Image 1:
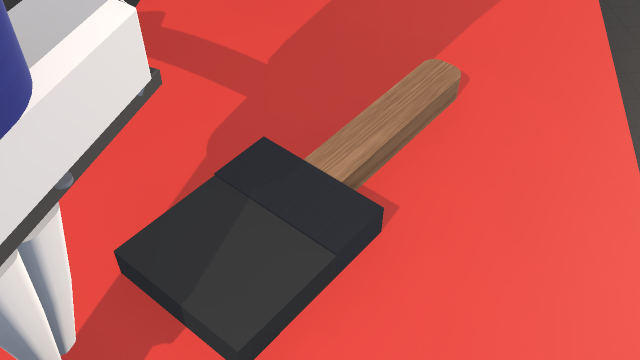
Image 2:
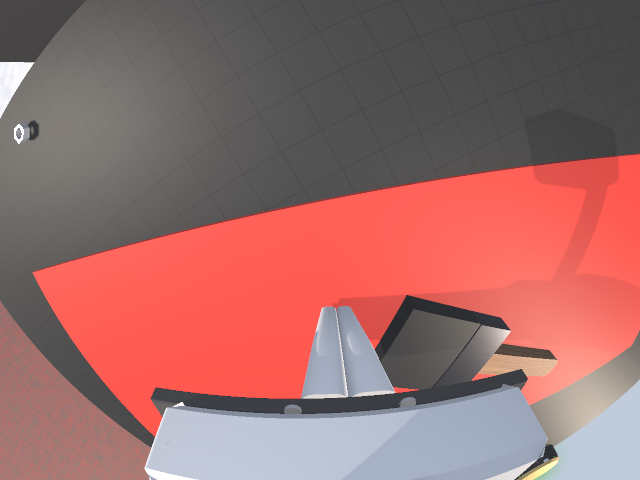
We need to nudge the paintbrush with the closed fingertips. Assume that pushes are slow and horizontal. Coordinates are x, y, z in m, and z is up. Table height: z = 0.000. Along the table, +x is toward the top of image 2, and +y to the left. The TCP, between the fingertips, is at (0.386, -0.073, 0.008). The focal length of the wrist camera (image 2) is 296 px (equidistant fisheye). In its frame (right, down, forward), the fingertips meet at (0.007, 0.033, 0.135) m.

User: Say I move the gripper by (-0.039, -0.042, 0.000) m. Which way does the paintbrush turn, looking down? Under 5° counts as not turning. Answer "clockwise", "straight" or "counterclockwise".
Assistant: counterclockwise

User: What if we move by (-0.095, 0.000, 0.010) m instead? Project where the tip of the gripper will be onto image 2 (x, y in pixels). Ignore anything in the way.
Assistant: (331, 430)

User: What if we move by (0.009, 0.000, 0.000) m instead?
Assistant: (336, 296)

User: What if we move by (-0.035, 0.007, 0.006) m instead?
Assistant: (321, 370)

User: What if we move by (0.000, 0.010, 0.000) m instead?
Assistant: (314, 312)

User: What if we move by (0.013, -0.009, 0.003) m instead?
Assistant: (357, 292)

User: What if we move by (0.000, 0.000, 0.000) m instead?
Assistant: (335, 311)
